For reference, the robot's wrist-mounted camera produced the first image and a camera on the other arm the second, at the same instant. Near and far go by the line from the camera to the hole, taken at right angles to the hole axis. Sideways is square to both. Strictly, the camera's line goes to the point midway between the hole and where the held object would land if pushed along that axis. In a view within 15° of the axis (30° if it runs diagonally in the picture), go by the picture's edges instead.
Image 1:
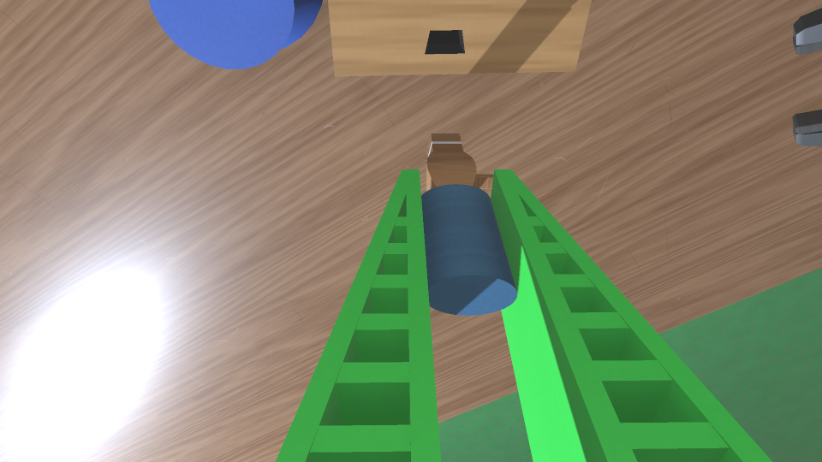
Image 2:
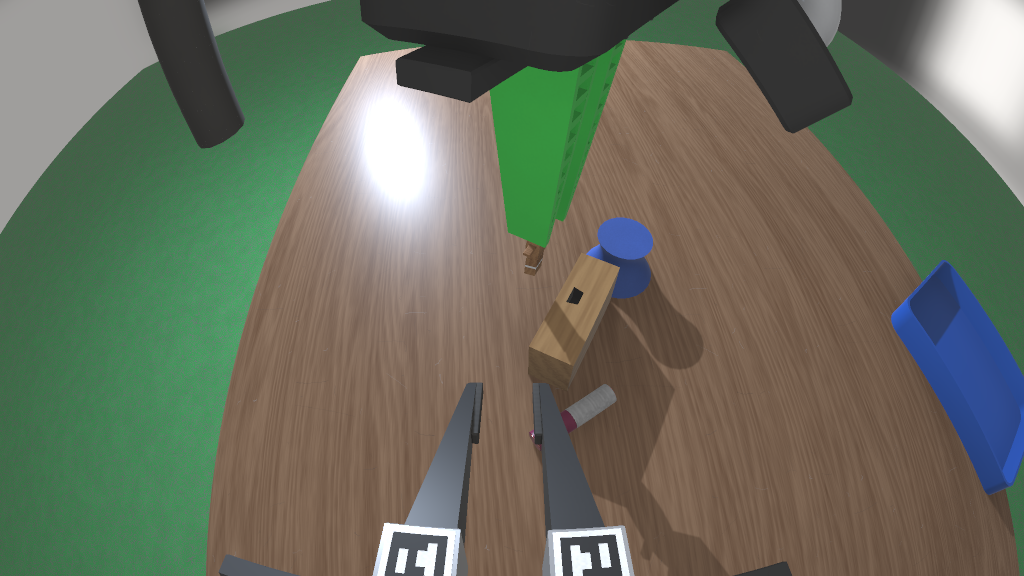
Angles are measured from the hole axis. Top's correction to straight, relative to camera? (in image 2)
3° toward the camera.

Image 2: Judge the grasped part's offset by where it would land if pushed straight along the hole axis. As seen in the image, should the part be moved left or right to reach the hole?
Right

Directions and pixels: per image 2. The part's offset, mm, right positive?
-21.4 mm

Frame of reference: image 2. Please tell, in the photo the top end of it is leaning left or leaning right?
right

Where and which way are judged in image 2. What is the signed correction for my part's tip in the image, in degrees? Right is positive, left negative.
5°

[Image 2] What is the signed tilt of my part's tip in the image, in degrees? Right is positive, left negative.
-5°

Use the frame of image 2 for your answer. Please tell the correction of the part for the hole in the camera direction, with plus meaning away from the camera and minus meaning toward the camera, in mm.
-7.8 mm

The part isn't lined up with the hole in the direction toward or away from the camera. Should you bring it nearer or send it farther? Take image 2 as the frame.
Nearer

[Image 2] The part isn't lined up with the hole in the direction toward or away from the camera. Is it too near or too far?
Too far
